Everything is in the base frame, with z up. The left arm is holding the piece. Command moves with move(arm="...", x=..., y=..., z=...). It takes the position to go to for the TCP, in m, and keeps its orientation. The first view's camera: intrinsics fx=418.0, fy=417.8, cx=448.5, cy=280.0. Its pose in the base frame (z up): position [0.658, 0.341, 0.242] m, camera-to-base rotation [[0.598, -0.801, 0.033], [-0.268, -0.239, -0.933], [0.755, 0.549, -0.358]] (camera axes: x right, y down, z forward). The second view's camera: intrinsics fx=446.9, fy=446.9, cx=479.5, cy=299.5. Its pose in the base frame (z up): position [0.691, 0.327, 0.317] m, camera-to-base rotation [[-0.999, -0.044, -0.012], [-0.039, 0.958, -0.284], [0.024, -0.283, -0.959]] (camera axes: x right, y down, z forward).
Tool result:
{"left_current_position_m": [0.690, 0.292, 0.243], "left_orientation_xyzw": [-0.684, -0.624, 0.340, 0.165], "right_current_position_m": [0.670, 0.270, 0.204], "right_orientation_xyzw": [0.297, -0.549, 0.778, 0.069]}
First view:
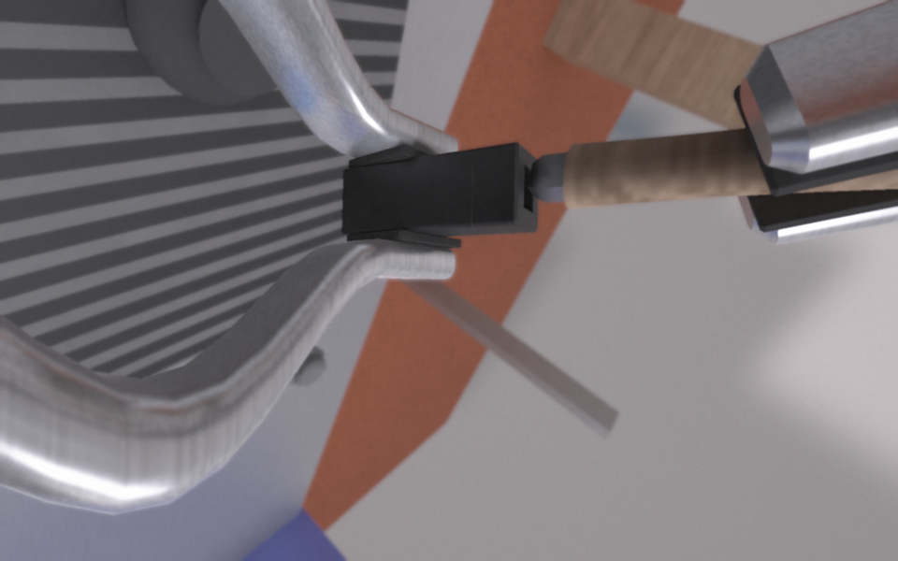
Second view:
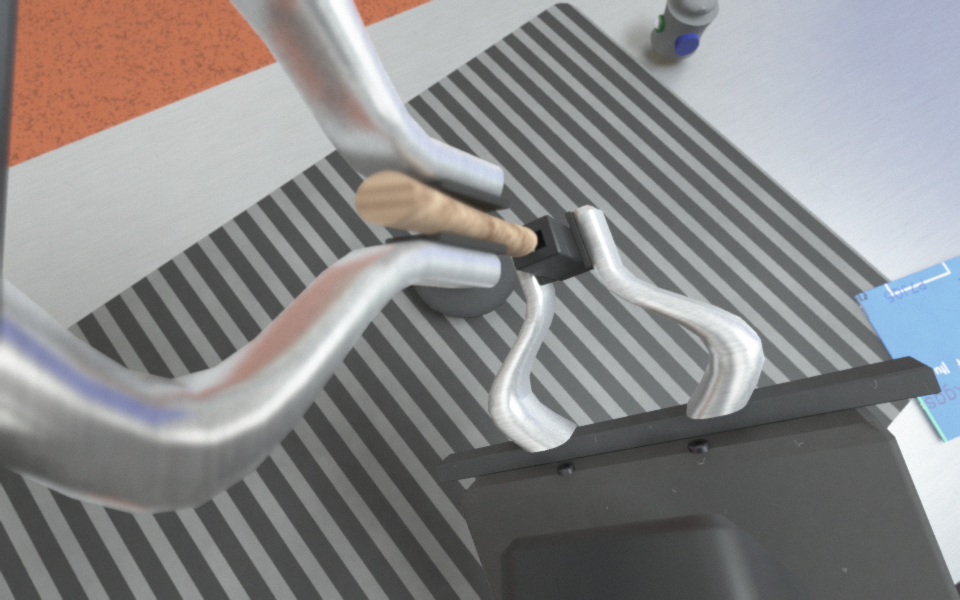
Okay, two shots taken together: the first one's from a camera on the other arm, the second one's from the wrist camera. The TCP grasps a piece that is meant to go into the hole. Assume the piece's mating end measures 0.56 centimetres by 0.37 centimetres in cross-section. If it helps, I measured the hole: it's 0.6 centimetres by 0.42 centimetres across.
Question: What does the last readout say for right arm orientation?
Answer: [0.297, -0.549, 0.778, 0.069]
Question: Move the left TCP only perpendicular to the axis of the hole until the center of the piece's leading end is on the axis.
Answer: move(arm="left", x=0.689, y=0.292, z=0.244)
